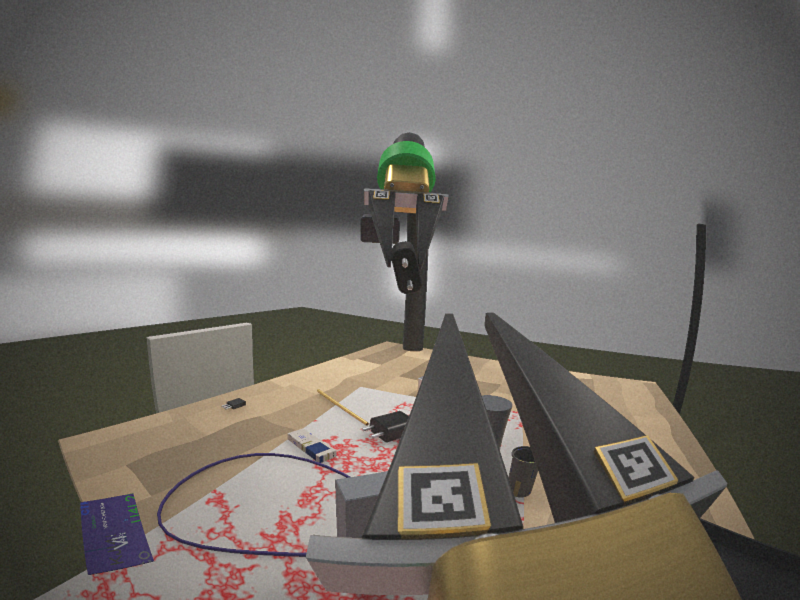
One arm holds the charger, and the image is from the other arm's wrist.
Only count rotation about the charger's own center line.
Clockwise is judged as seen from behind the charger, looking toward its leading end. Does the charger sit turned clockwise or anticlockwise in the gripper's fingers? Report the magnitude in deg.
16.0 deg clockwise
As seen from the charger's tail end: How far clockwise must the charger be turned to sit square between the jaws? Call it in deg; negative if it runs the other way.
-16.0
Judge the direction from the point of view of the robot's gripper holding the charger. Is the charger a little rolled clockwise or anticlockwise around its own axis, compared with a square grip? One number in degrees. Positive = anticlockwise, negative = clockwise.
-16.0
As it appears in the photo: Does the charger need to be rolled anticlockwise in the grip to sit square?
No
